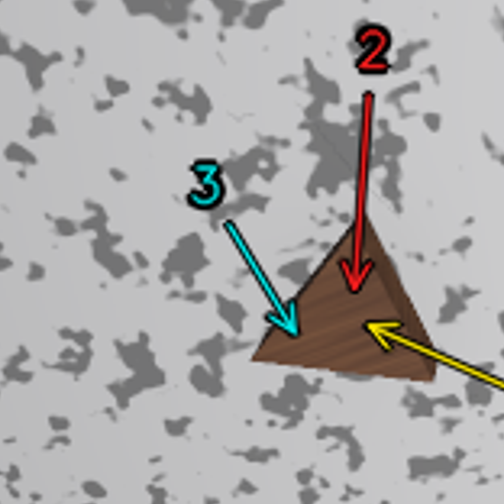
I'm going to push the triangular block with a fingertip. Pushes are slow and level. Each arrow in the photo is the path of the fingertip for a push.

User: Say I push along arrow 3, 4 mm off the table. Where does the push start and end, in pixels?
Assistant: From [228, 224] to [294, 332]

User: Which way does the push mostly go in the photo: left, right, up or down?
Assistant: down

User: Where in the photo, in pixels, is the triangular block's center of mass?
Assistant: [351, 314]

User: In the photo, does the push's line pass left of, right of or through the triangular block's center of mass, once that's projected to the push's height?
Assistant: Left of it

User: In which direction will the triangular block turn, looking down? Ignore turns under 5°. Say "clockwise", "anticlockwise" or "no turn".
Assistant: anticlockwise
